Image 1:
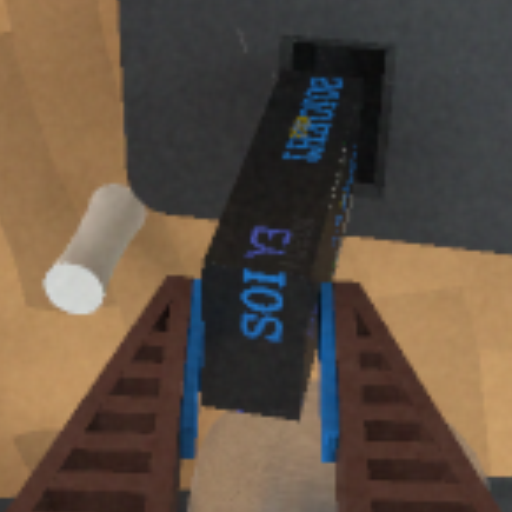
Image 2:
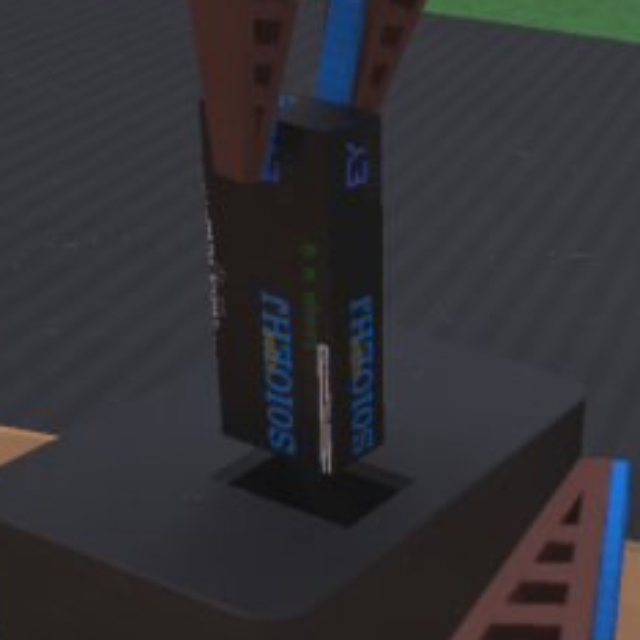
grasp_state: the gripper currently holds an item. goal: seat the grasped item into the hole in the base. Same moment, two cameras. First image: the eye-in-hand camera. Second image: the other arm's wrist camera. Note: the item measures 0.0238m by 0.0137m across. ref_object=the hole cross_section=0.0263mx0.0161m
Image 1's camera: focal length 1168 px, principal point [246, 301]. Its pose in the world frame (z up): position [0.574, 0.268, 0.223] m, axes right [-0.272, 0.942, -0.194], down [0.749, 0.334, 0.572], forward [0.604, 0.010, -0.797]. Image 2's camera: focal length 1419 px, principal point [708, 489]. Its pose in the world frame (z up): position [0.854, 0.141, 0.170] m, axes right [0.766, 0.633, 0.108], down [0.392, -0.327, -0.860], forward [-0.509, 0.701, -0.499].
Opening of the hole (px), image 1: [333, 120]
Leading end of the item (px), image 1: [317, 138]
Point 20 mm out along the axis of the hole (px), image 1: [316, 175]
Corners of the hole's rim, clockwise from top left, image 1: [290, 45], [385, 54], [372, 189], [285, 180]
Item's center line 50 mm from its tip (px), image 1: [264, 307]
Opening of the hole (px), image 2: [313, 478]
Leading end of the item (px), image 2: [303, 439]
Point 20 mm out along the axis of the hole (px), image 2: [309, 377]
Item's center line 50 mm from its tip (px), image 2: [292, 159]
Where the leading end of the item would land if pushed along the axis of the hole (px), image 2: [305, 481]
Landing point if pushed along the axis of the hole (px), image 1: [324, 116]
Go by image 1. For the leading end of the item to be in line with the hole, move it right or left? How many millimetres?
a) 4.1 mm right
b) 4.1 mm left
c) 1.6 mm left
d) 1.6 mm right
d
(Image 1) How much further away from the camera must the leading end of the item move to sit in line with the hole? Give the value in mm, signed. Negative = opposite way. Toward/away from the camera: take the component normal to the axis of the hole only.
0.2
